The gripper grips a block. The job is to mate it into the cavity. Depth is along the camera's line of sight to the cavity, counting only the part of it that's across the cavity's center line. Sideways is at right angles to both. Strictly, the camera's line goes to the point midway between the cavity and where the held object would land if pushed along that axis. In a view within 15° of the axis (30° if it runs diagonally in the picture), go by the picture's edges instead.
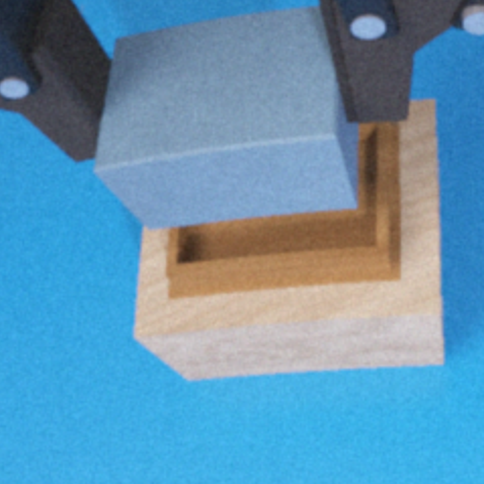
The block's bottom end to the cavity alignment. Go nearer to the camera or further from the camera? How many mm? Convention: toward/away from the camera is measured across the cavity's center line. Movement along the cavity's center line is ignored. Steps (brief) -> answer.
Bottom at (254, 154), cavity at (276, 189)
Gap along the axis ≈ 17.9 mm
Pushed straight in, it lands at (273, 196)
Its miss has a component of 4.9 px nearer to the camera
Scale that way ≈ 3.8 px/mm
Offset = 4.9 / 3.8 = 1.3 mm
So: Further, 1.3 mm

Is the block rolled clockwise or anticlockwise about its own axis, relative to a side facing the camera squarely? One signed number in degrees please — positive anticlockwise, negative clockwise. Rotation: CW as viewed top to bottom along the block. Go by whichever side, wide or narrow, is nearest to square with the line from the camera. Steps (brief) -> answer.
Across its bottom, its midline runs from (158, 167) to (355, 144)
Square to the camera, that would run from (163, 202) to (346, 110)
So it's rolled about 25° clockwise
So: -25
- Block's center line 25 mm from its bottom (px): (218, 85)
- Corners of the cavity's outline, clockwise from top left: (187, 143), (377, 122), (376, 246), (175, 264)
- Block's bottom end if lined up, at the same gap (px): (257, 147)
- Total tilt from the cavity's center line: 2°
